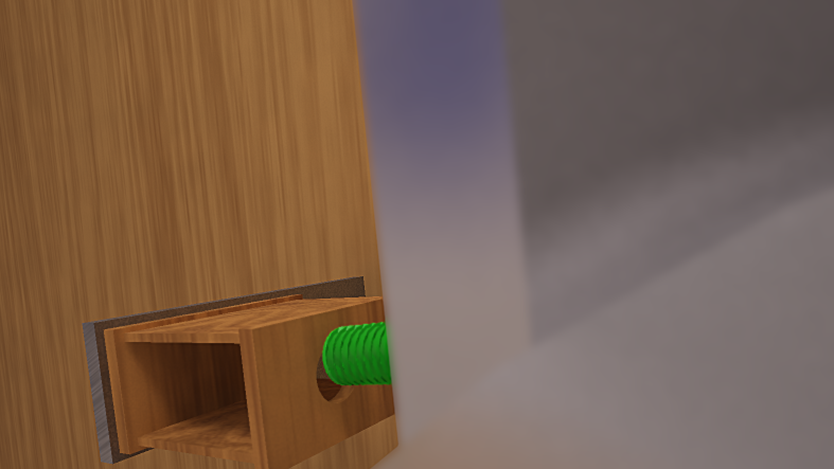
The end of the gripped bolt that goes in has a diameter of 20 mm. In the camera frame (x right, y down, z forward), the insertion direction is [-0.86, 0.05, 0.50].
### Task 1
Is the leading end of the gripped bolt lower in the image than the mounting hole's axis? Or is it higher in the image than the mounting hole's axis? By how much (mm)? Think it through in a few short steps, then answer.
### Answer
Tip at (342, 355), mounting hole at (337, 372)
Gap along the axis ≈ 5.1 mm
Pushed straight in, it lands at (331, 355)
Its miss has a component of 16.4 px toward the top of the picture
Scale that way ≈ 3.0 px/mm
Offset = 16.4 / 3.0 = 5.5 mm
So: 5.5 mm higher
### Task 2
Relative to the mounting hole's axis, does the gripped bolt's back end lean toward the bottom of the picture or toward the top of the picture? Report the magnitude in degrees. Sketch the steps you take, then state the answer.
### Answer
Tip at (342, 355)
10 mm back along its center line: (365, 354)
If it were straight, that would be at (366, 356)
The difference has a component of 2.0 px toward the top of the picture
At about 3.13 px/mm, that's 2.0 / 3.13 = 0.6 mm
Its back end leans asin(0.6 / 10) = 3° that way, so its tip points toward the bottom of the picture
So: 3° up
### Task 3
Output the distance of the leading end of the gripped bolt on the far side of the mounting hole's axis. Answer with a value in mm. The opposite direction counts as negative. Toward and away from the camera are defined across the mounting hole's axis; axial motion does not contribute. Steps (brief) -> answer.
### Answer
Tip at (342, 355), mounting hole at (337, 372)
Gap along the axis ≈ 5.1 mm
Pushed straight in, it lands at (331, 355)
Its miss has a component of 7.7 px to the near side
Scale that way ≈ 2.02 px/mm
Offset = 7.7 / 2.02 = 3.8 mm
So: -3.8
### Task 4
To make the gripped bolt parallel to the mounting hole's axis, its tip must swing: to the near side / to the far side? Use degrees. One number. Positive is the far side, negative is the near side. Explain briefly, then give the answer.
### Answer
Tip at (342, 355)
10 mm back along its center line: (365, 354)
If it were straight, that would be at (366, 356)
The difference has a component of 1.2 px to the near side
At about 1.98 px/mm, that's 1.2 / 1.98 = 0.6 mm
Its back end leans asin(0.6 / 10) = 3° that way, so its tip points to the far side
So: -3
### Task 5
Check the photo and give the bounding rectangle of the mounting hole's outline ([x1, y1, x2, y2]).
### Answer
[316, 341, 357, 403]
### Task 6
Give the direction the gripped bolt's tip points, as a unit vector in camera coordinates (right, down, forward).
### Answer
[-0.83, 0.12, 0.54]
